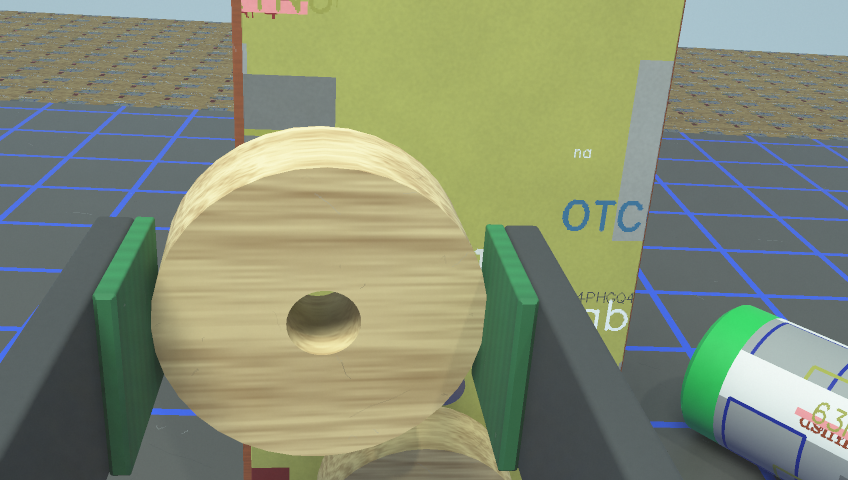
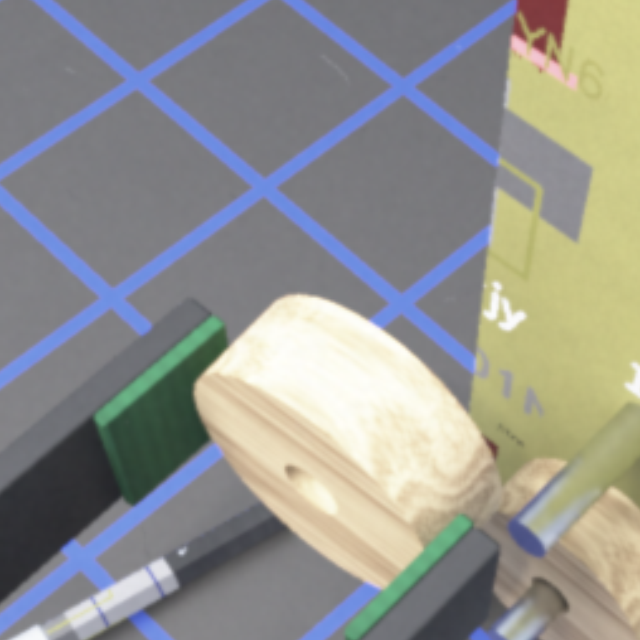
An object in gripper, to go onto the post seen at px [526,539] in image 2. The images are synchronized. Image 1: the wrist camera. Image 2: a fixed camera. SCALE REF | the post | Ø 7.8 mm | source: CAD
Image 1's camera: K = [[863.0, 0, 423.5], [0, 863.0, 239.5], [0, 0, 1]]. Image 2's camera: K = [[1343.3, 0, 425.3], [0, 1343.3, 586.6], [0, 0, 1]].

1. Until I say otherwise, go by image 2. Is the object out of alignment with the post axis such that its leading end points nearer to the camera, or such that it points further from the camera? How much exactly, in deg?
Nearer, 1°

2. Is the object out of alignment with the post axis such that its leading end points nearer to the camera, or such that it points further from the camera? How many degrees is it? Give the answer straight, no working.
Nearer, 1°

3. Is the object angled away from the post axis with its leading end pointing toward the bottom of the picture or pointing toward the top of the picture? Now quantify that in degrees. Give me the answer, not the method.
Up, 4°

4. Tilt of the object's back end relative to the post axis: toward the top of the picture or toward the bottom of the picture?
Down

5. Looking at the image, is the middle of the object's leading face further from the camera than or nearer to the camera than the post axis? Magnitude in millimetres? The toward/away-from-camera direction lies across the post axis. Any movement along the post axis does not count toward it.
Nearer, 19.1 mm

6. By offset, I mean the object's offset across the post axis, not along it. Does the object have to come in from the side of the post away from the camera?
No
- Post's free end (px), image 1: [442, 386]
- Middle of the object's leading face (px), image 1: [318, 266]
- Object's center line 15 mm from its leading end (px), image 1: [323, 320]
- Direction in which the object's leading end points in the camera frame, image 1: [-0.15, -0.43, 0.89]
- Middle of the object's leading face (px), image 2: [383, 412]
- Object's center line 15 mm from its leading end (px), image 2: [314, 485]
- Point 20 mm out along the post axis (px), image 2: [442, 624]
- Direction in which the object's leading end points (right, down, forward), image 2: [0.62, -0.72, 0.31]
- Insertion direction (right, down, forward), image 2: [0.67, -0.67, 0.33]
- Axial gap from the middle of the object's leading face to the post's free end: 10.5 mm
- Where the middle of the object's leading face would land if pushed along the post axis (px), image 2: [432, 366]
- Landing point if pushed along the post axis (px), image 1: [319, 238]
